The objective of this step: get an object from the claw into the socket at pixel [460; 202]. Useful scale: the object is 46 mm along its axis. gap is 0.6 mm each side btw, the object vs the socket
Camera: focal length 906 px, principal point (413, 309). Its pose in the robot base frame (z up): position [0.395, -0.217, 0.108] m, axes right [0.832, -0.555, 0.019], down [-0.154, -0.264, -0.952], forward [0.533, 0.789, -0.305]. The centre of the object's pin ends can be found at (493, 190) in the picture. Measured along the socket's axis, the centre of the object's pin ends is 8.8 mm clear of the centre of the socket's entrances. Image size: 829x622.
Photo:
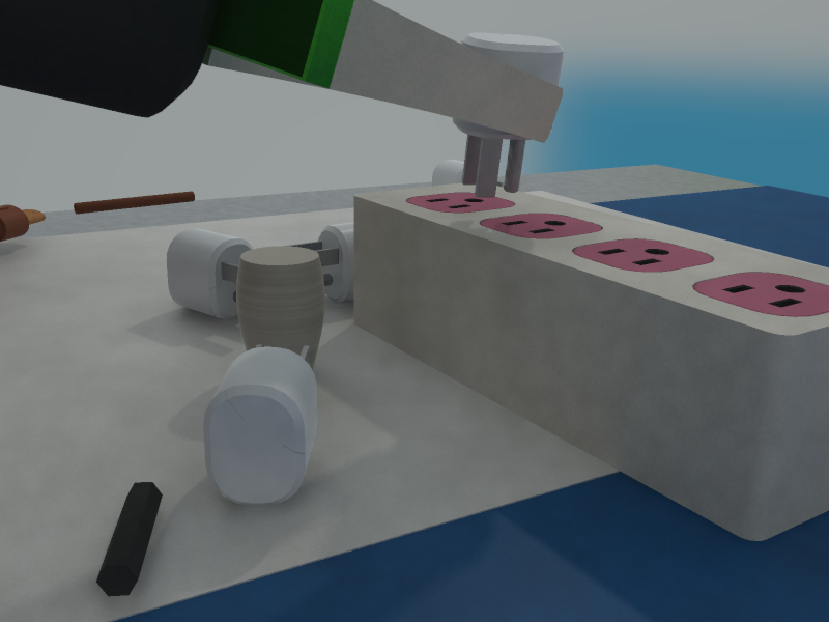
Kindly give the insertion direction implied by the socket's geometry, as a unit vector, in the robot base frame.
[0.00, 0.00, -1.00]

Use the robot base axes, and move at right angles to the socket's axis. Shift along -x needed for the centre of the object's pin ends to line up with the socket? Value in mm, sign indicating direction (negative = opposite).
-7.0

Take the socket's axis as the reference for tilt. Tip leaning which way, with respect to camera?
Away from the camera.

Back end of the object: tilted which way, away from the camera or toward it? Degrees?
Toward the camera, 6.2°

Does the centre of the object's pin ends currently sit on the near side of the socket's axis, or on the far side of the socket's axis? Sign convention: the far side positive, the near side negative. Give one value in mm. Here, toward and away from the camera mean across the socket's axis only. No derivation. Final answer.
-25.1

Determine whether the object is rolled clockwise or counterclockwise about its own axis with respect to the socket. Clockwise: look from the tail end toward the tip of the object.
Clockwise

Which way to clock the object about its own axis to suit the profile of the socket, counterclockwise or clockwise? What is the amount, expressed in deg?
18.3° counterclockwise

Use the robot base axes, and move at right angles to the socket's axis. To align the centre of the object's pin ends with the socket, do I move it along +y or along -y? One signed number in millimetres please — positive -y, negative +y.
-26.4

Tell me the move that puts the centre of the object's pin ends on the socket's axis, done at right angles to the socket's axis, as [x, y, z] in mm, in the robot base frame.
[7.0, 26.4, 0.0]

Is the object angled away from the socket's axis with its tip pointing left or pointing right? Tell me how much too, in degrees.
4.6° left

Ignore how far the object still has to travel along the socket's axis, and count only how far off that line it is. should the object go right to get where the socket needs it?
no

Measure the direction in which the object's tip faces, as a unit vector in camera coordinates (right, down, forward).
[-0.09, 0.91, 0.41]

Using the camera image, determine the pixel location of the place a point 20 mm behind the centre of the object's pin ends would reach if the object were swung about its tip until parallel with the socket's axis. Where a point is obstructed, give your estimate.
(496, 126)
